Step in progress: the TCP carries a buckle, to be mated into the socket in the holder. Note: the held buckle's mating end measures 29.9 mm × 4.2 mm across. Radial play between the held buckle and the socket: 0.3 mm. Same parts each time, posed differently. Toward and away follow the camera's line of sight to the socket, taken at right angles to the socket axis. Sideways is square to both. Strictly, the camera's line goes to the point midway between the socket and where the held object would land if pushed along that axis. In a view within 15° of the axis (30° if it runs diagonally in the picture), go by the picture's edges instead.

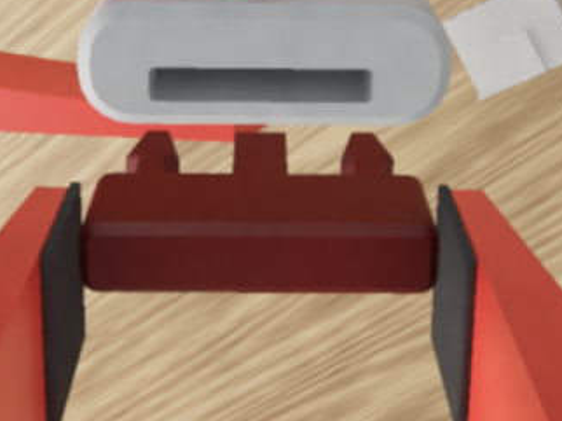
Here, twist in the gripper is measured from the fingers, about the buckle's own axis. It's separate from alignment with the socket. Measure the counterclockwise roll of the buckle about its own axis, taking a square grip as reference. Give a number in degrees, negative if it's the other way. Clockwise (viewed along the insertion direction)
0
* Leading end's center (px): (260, 147)
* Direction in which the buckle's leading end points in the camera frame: [-0.02, -0.29, 0.96]

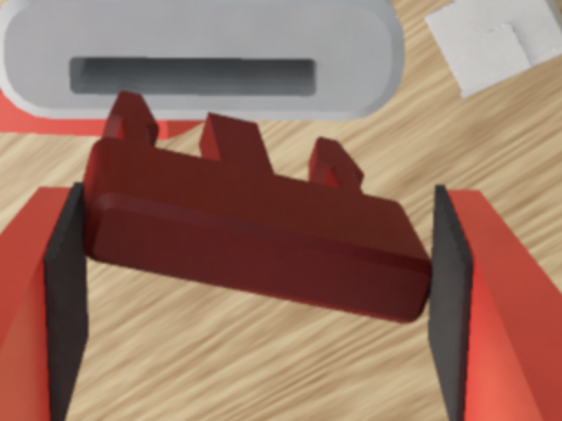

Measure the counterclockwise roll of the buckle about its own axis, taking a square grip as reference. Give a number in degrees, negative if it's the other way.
-16
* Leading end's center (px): (227, 131)
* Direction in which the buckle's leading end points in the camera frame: [-0.15, -0.35, 0.92]

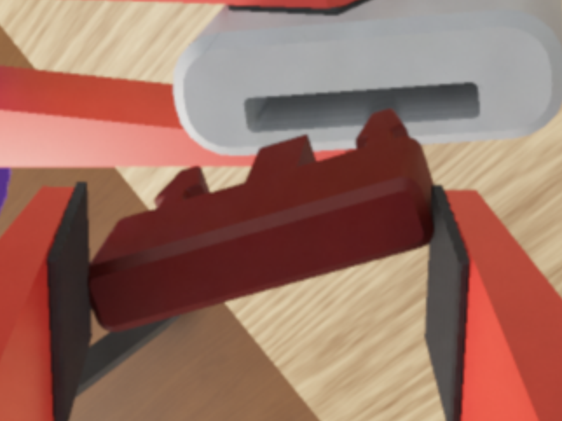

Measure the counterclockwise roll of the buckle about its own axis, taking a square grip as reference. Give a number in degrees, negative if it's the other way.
19
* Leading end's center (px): (289, 155)
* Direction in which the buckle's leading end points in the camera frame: [0.10, -0.25, 0.96]

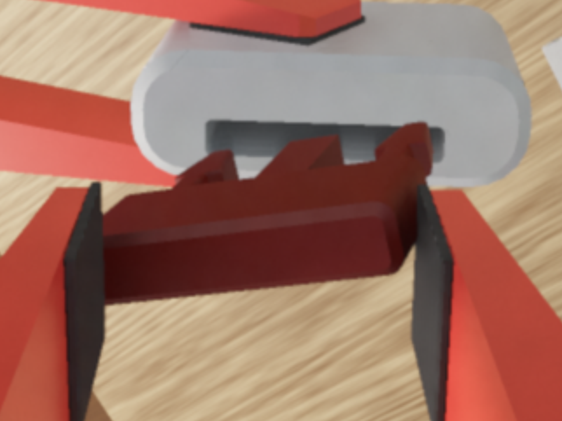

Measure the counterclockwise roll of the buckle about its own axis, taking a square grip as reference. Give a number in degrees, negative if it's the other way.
14
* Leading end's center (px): (319, 153)
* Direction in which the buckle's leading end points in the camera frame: [0.28, -0.26, 0.92]

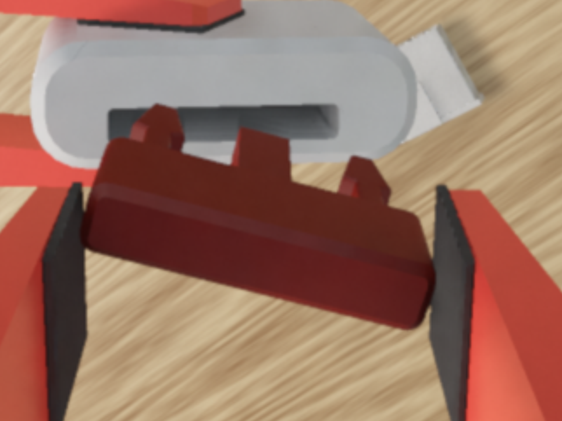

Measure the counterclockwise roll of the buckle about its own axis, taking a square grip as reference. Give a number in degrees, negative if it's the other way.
-15
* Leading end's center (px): (260, 147)
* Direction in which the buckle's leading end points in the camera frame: [-0.02, -0.29, 0.96]

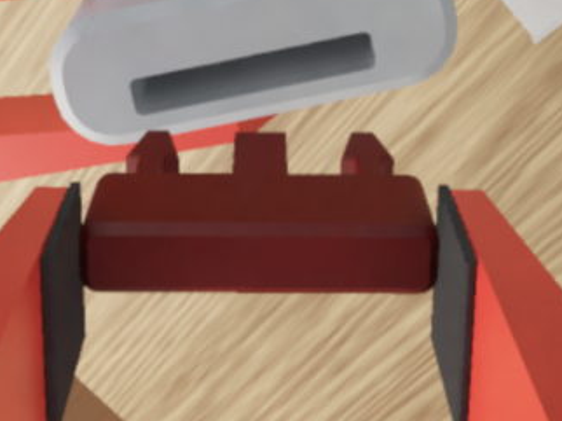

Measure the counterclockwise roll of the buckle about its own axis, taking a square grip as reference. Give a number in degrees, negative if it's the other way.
0
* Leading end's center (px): (260, 147)
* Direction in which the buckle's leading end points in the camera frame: [-0.02, -0.29, 0.96]

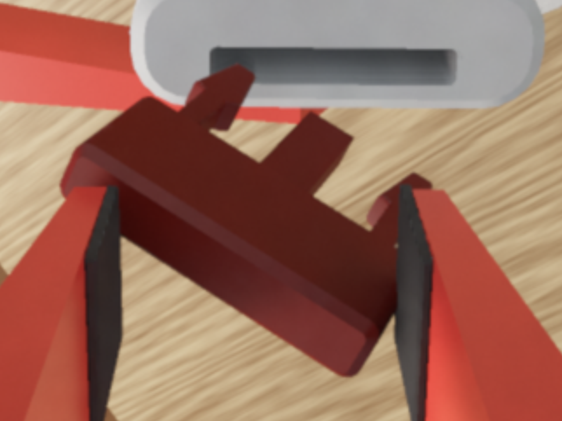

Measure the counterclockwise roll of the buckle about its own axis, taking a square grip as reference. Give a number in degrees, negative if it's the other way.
-25
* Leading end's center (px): (326, 136)
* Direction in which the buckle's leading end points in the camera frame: [0.34, -0.34, 0.88]

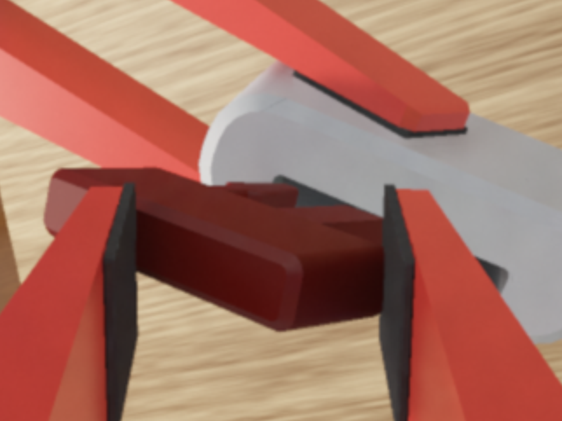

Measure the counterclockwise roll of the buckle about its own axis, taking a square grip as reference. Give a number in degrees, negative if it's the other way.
-13
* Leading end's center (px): (365, 229)
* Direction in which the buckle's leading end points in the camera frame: [0.63, 0.03, 0.78]
